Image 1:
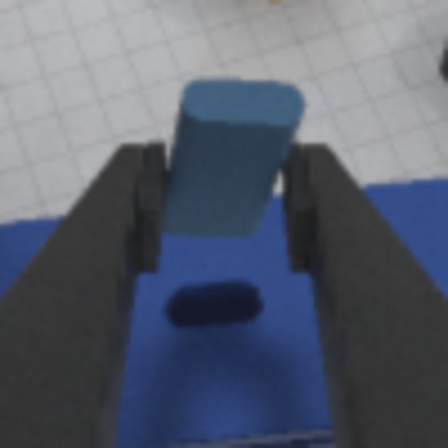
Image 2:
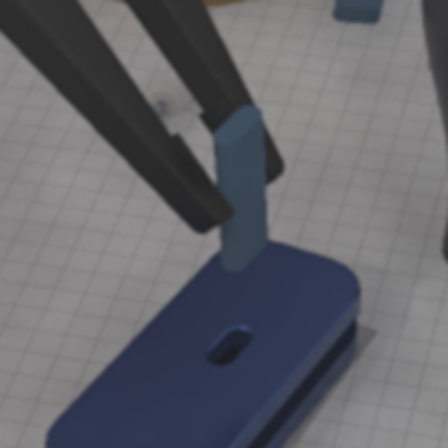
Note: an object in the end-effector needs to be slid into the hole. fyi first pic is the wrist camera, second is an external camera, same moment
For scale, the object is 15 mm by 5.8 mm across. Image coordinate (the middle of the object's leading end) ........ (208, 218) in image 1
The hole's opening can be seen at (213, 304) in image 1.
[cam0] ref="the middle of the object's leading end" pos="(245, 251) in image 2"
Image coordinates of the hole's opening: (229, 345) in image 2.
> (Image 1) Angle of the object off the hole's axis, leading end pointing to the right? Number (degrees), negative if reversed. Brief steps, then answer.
Leading end at (208, 218)
30 mm back along its center line: (235, 127)
If it were straight, that would be at (204, 130)
The difference has a component of 31.4 px to the right
At about 8.1 px/mm, that's 31.4 / 8.1 = 3.9 mm
Its rear end leans asin(3.9 / 30) = 7° that way, so its leading end points to the left
Final answer: -7
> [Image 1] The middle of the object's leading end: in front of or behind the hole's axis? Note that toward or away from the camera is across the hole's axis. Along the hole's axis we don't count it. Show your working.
Image 1: leading end at (208, 218), hole at (213, 304)
Image 2: leading end at (245, 251), hole at (229, 345)
Let g be the gap along the axis, d the offset away from image 1's camera, and s the offset to the right in image 1
s ≈ -0.1 mm
In image 1 it looks 12.4 mm out along the axis: 0.3 g + 0.95 d = 12.4
In image 2 it looks 21.9 mm out along the axis: 0.79 g - 0.32 d - 0.52 s = 21.9
Solving: g = 29.2 mm, d = 3.8 mm
Final answer: behind
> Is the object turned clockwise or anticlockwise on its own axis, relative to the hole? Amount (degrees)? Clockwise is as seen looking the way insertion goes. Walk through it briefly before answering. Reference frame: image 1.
Across its leading end, its midline runs from (157, 216) to (259, 220)
Matched to the hole, that would run from (157, 221) to (258, 215)
So it's rolled about 6° clockwise
Final answer: 6 degrees clockwise
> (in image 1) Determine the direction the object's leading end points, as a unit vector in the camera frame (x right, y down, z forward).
[-0.12, 0.43, 0.89]
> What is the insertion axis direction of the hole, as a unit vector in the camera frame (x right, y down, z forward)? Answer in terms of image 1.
[0.01, 0.42, 0.91]
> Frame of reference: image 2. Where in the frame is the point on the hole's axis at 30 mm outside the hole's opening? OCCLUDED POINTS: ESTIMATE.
(231, 243)
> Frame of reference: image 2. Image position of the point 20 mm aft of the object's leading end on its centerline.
(241, 185)
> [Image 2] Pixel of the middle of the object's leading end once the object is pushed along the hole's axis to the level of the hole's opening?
(243, 350)
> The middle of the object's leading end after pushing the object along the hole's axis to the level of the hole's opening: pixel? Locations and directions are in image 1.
(211, 282)
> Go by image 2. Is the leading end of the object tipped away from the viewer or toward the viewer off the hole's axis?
away
